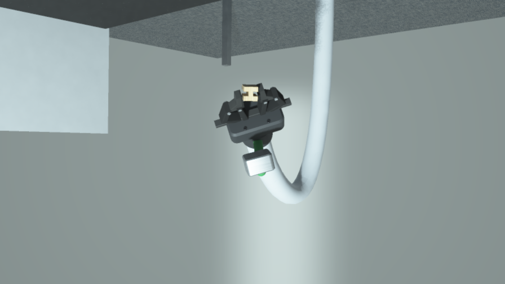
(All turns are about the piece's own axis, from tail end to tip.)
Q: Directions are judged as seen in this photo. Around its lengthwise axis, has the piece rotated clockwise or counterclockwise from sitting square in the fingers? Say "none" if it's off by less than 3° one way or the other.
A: Clockwise
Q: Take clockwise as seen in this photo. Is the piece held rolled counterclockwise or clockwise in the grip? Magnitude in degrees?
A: Clockwise, 18°
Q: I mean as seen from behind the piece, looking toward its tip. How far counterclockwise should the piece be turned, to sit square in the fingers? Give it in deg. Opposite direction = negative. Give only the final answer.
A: -18
